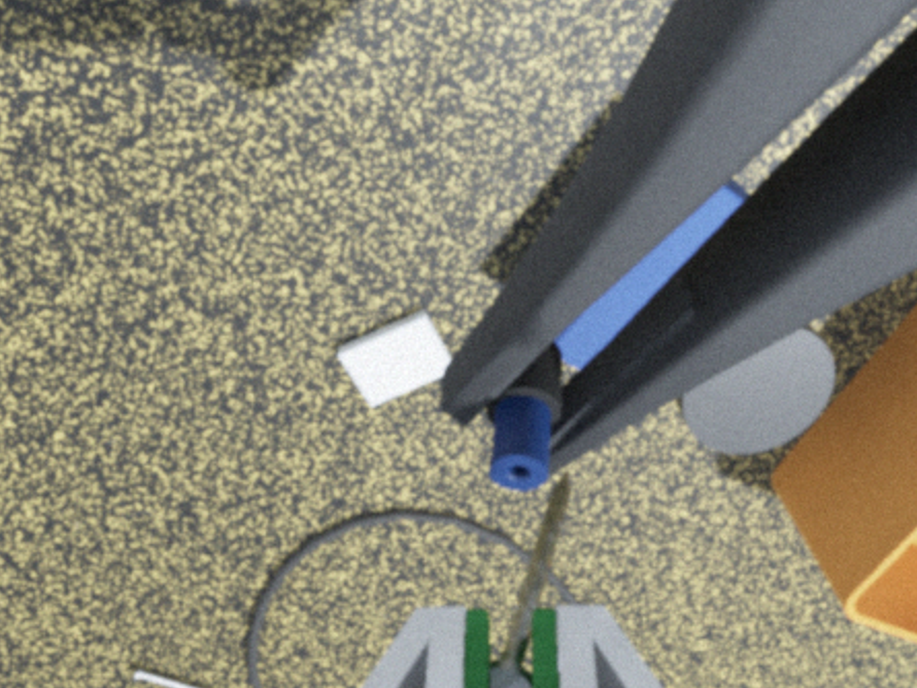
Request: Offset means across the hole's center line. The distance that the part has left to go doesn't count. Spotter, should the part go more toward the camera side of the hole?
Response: No
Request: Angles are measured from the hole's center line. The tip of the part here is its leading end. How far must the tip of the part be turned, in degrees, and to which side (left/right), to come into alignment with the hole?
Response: 11 degrees, left
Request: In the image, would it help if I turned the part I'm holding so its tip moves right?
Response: No
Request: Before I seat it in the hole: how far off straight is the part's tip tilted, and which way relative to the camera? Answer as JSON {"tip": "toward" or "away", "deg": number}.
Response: {"tip": "away", "deg": 7}
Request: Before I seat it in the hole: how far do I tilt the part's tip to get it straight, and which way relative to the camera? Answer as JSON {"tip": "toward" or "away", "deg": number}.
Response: {"tip": "toward", "deg": 7}
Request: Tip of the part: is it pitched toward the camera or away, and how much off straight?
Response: Away, 7°
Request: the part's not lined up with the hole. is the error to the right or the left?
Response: to the right
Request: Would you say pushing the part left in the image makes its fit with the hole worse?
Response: No
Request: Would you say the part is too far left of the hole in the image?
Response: No
